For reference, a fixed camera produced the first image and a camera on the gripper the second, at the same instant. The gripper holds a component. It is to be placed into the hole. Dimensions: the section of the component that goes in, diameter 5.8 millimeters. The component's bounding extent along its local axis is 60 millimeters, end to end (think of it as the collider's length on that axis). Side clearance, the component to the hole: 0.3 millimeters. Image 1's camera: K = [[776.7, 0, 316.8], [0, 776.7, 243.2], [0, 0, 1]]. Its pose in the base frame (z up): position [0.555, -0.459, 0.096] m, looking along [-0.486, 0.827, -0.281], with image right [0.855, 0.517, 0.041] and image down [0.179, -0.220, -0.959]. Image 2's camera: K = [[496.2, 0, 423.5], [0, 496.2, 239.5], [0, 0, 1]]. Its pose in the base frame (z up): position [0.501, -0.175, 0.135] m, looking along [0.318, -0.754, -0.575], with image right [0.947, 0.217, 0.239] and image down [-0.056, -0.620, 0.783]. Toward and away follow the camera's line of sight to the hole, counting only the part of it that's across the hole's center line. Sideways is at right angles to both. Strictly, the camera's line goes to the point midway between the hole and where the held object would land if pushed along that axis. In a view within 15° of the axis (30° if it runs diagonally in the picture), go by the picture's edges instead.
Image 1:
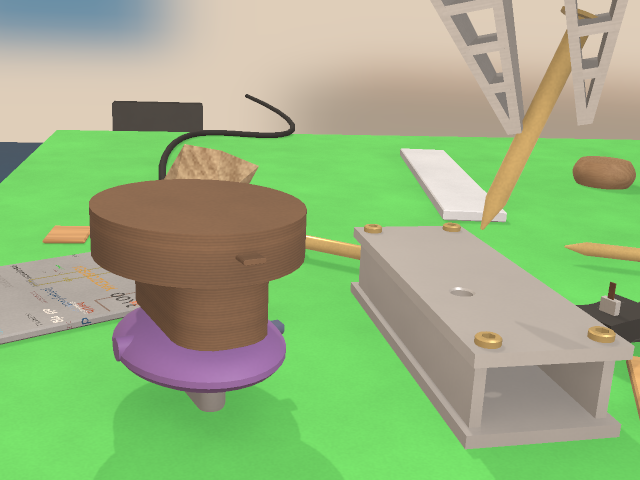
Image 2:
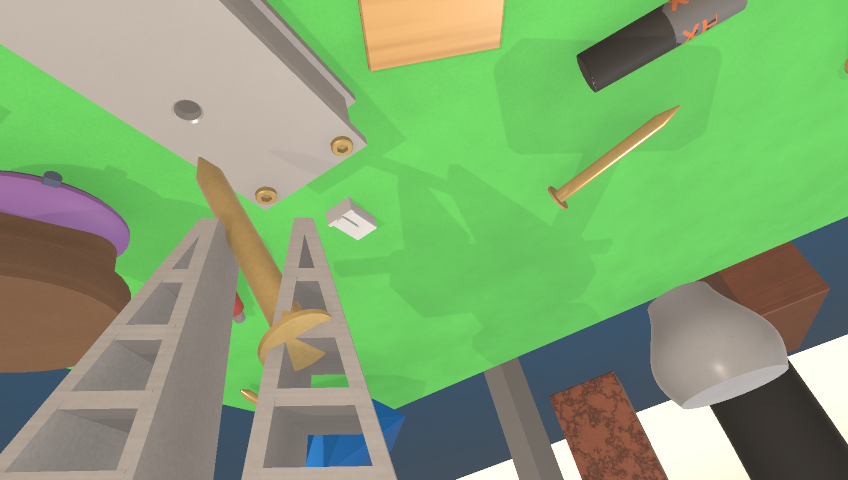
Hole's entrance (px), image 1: [461, 292]
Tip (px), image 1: [481, 229]
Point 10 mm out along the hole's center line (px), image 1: [465, 257]
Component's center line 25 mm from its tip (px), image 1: [523, 144]
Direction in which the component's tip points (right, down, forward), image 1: [-0.39, 0.89, 0.22]
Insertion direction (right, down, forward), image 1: [-0.04, 0.96, 0.28]
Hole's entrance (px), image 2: [187, 111]
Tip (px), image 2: [199, 158]
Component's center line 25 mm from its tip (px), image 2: [232, 218]
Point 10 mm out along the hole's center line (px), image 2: [186, 138]
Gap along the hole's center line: 0.0184 m
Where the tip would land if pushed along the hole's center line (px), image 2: [201, 108]
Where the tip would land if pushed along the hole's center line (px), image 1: [475, 293]

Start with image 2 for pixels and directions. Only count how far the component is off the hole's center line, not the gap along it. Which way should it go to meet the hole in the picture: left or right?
Left

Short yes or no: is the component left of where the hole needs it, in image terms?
No

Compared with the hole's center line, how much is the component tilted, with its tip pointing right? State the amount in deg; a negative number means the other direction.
-14

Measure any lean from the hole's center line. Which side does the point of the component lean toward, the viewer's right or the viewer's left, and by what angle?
The viewer's left, 14°

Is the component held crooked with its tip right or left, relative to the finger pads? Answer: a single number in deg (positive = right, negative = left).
-31

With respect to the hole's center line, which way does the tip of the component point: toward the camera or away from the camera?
Away

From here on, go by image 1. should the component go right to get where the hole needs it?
no

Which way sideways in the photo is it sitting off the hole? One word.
right
